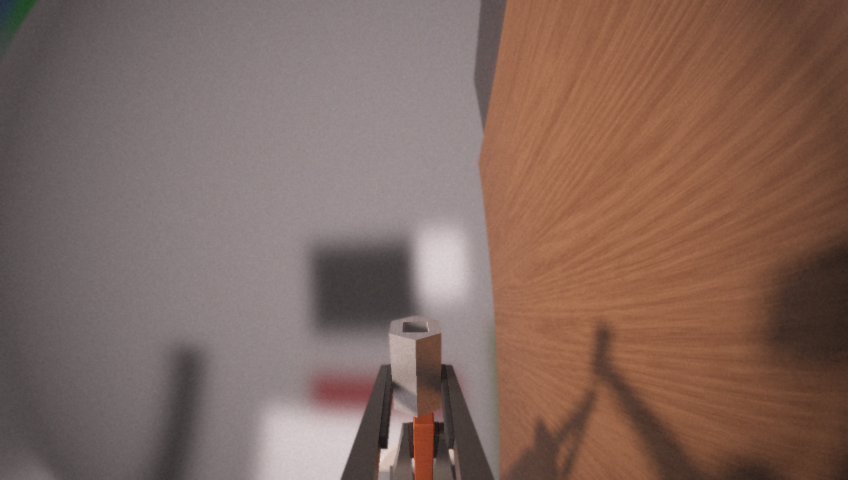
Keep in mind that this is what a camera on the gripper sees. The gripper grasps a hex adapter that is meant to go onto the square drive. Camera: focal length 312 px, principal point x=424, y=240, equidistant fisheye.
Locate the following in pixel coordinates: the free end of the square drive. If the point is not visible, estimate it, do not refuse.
x=423, y=418

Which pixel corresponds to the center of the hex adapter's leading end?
x=417, y=401

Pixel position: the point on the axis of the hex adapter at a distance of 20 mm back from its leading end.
x=416, y=364

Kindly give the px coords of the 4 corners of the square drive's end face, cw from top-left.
x=414, y=412, x=432, y=412, x=432, y=423, x=414, y=424

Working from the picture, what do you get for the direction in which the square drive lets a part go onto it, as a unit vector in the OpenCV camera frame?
[0.00, 0.98, 0.22]

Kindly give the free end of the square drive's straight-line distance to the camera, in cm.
14.9 cm

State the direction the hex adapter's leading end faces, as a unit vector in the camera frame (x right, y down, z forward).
[0.01, 0.99, 0.16]

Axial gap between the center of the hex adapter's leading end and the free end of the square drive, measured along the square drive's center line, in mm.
10.1 mm

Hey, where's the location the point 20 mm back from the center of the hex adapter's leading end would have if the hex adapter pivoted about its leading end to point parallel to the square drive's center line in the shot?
x=416, y=366

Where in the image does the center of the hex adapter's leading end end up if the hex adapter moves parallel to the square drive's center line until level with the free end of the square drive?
x=417, y=417

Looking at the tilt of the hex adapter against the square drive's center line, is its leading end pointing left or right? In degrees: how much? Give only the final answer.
0.7° right

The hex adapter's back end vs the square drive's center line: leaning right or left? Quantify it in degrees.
0.7° left

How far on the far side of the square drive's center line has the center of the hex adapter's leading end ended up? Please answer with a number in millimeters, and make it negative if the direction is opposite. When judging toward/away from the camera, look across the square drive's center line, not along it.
0.5

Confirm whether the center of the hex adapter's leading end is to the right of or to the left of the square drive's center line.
Left

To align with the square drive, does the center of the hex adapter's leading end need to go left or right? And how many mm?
2.7 mm right

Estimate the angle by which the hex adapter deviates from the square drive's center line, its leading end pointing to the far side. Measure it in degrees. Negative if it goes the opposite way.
-3.3

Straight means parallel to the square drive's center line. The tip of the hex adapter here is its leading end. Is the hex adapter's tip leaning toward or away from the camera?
It's leaning toward the camera.

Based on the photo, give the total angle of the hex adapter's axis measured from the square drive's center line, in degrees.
3.4
